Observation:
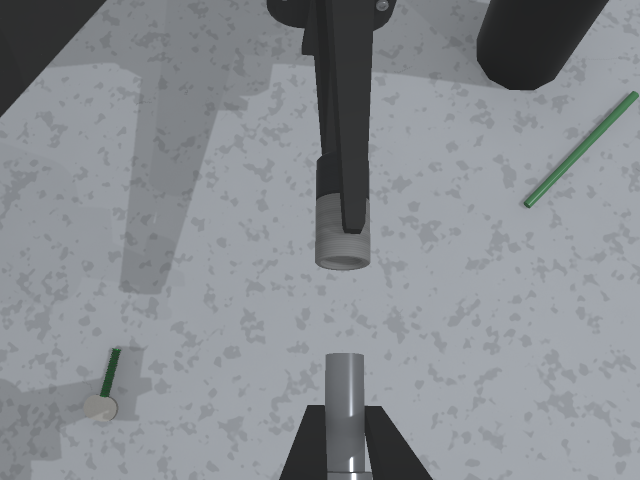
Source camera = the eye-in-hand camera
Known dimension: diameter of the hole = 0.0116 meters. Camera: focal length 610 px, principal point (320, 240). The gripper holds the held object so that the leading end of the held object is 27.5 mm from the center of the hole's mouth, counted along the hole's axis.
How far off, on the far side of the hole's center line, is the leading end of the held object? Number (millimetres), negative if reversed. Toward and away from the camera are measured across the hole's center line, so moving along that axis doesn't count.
-1.4

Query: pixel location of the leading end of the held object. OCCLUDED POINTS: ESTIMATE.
(344, 355)

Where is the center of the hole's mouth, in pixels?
(342, 263)

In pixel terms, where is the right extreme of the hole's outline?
(362, 263)

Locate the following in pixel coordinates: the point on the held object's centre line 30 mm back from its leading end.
(344, 467)

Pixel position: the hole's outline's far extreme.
(342, 268)

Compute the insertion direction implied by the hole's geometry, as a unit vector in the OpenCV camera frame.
[0.01, -0.95, 0.31]

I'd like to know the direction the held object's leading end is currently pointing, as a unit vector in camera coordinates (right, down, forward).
[0.01, -0.95, 0.31]

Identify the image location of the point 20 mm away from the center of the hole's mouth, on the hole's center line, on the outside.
(342, 329)

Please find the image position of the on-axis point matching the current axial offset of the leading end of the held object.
(342, 356)

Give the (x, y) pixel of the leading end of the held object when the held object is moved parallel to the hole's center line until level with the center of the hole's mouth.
(344, 262)

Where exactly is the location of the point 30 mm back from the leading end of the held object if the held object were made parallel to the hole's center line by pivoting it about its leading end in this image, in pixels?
(344, 467)
